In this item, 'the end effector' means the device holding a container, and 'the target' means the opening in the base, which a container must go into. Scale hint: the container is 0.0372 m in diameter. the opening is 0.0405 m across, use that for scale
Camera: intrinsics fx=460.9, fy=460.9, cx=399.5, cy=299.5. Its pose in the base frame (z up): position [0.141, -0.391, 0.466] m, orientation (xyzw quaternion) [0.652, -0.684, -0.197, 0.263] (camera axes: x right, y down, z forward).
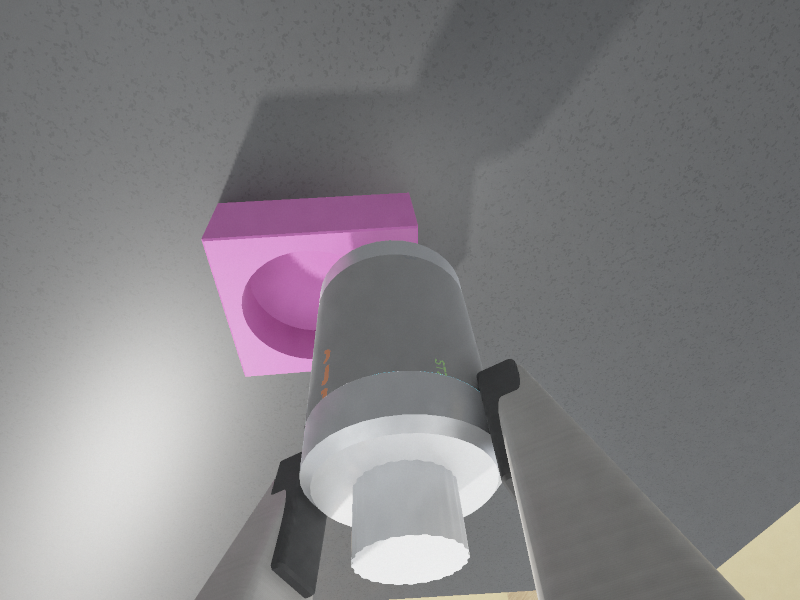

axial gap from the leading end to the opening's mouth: 8.4 mm
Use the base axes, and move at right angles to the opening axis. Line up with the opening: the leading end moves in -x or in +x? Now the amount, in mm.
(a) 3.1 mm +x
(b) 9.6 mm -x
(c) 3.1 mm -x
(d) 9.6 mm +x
b
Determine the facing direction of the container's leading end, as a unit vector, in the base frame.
[0.02, -0.04, -1.00]
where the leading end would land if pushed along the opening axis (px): [388, 277]
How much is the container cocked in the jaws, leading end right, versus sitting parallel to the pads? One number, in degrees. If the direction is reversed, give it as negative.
+3
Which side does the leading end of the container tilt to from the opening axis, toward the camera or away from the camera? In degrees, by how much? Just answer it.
1 degree toward
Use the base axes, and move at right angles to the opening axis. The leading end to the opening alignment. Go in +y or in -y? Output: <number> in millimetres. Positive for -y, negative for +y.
-22.0
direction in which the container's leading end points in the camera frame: [-0.06, -0.63, 0.77]
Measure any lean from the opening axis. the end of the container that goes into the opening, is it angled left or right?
right
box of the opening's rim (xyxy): [242, 250, 382, 359]
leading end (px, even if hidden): [390, 295]
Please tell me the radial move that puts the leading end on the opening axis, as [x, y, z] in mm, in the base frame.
[-9.6, 22.0, 0.0]
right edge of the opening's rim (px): [382, 307]
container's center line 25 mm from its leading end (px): [395, 364]
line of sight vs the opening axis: 39 degrees
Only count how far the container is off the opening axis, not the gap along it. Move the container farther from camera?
Yes
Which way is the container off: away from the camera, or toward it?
toward
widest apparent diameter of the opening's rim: 141 px
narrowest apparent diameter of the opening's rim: 108 px
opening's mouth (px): [313, 309]
